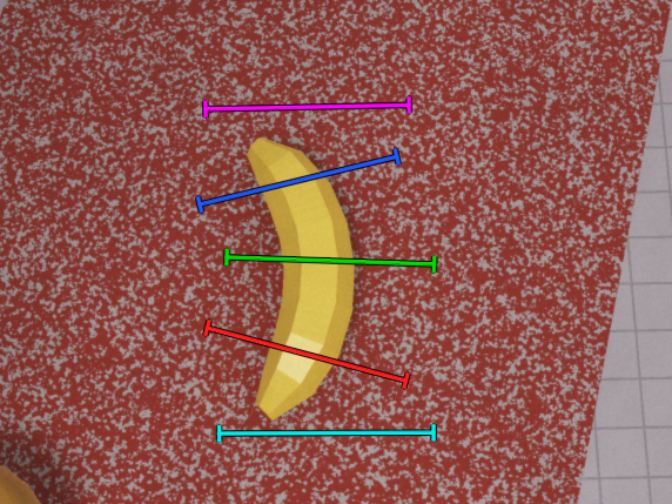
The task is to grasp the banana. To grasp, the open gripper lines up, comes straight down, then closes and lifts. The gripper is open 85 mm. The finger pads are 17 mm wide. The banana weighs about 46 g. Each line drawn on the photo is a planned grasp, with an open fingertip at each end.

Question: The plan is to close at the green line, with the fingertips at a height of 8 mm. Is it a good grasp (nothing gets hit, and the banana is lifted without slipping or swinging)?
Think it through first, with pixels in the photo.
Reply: Open fingertips: (226, 257) and (434, 264)
Way in: clear.
The fingers overlap it by 17 mm from their tips.
Width at the pads: 29 mm
Once gripped, the pads press on it head-on.
Weight: about 46 g
Center of mass: (305, 269), 5 mm horizontally from the middle of where it's gripped
The pads can hold that.
Answer: Yes
